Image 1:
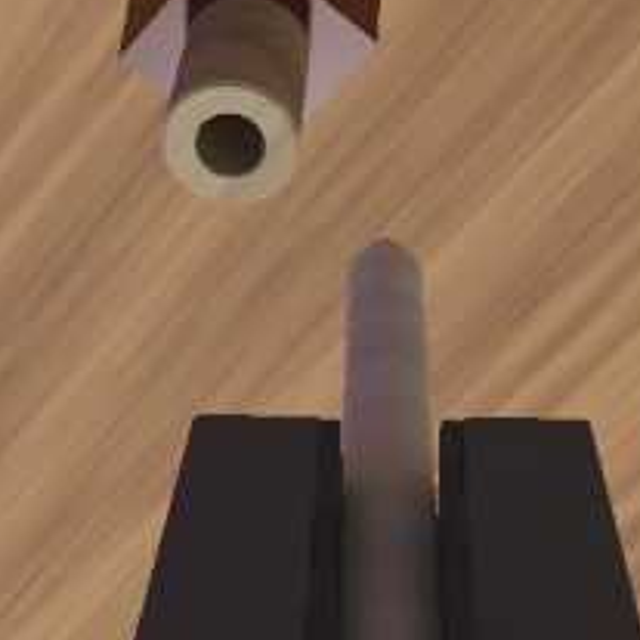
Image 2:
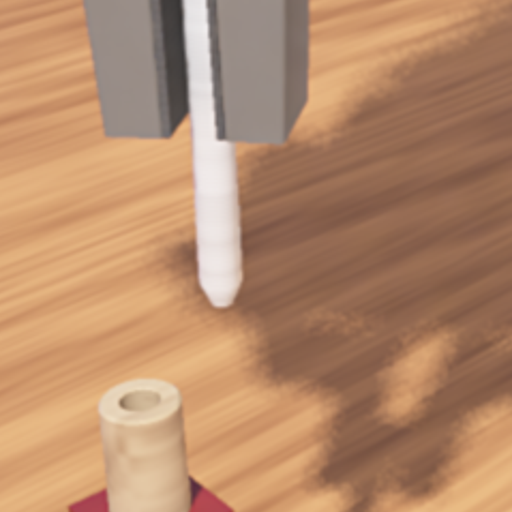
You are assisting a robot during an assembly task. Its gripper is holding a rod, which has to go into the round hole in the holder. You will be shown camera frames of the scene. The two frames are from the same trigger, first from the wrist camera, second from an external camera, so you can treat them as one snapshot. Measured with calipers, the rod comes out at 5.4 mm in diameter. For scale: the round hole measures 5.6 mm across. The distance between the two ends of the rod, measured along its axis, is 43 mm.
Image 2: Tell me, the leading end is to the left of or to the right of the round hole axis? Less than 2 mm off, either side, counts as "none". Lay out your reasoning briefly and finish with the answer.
Leading end at [222, 301], round hole at [139, 399]
Gap along the axis ≈ 15.8 mm
Pushed straight in, it lands at [229, 405]
Its miss has a component of 89.1 px to the right
Scale that way ≈ 7.58 px/mm
Offset = 89.1 / 7.58 = 11.8 mm
Final answer: Right
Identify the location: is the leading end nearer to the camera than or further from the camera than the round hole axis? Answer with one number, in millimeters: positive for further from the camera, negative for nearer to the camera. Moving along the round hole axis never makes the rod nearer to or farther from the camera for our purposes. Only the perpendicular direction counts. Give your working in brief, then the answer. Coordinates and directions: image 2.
Image 2: leading end at [222, 301], round hole at [139, 399]
Image 1: leading end at [385, 254], round hole at [229, 145]
Let g be the gap along the axis, d the offset away from image 2's camera, and s the offset to the right in image 2
s ≈ 11.8 mm
In image 2 it looks 11.0 mm out along the axis: 0.85 g + 0.53 d - 0.02 s = 11.0
In image 1 it looks 5.5 mm out along the axis: 0.48 g - 0.76 d - 0.45 s = 5.5
Solving: g = 15.8 mm, d = -4.2 mm
Final answer: -4.2
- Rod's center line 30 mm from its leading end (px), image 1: [389, 536]
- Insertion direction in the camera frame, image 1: [0.03, -0.52, 0.85]
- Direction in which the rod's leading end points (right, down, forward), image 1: [0.02, -0.52, 0.86]
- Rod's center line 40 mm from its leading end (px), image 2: [206, 9]
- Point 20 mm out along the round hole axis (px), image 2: [126, 267]
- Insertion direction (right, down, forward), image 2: [0.01, 0.92, 0.38]
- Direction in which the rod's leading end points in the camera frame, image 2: [-0.01, 0.93, 0.37]
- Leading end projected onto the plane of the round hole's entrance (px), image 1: [386, 149]
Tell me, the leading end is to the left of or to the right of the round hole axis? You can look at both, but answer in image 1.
Right
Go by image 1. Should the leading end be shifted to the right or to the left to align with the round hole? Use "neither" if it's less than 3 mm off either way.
Left
